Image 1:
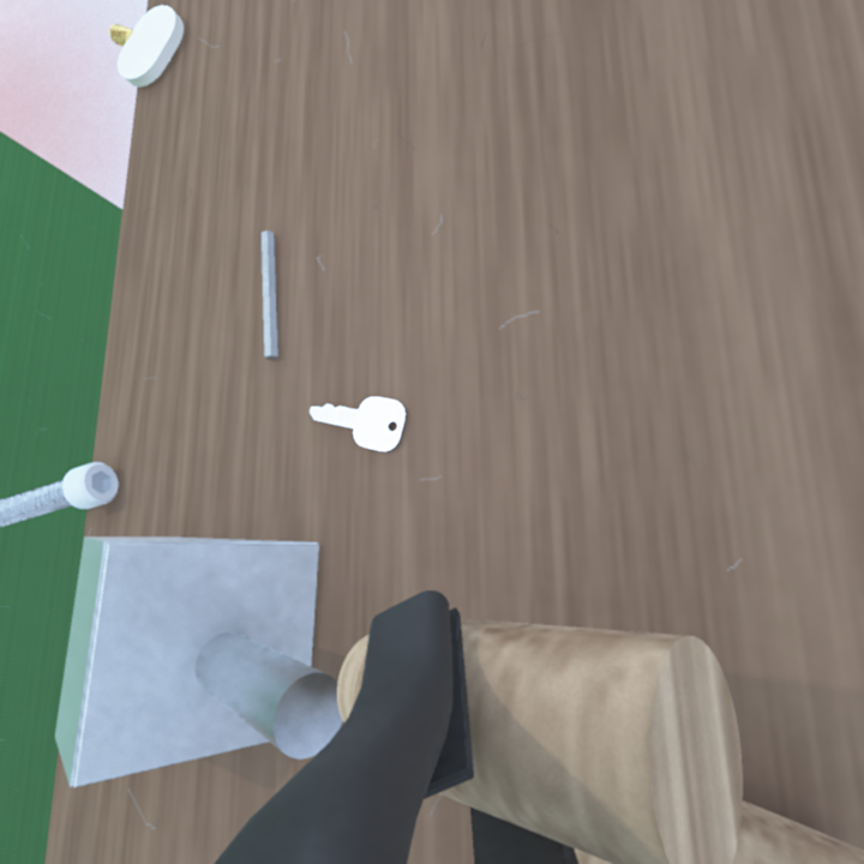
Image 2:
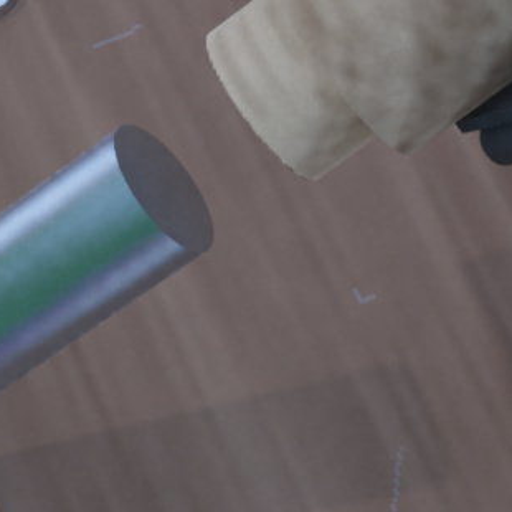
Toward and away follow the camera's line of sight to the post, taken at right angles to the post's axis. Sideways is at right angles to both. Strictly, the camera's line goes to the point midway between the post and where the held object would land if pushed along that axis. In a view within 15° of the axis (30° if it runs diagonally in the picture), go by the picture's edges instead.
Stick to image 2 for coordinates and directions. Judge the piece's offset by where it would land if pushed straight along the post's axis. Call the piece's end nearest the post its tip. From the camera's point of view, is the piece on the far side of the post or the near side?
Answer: The far side

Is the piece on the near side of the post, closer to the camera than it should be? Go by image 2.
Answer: No

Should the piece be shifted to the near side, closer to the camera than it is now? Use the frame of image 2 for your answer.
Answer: Yes

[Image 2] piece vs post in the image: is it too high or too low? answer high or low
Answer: high

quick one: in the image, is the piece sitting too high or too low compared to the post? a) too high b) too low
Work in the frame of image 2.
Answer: a

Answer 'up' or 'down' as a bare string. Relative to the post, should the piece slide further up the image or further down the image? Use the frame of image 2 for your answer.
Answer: down

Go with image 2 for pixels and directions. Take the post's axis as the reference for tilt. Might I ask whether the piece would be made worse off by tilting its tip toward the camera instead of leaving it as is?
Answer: Yes

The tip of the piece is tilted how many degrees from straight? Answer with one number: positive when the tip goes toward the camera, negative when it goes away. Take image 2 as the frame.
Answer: +6°
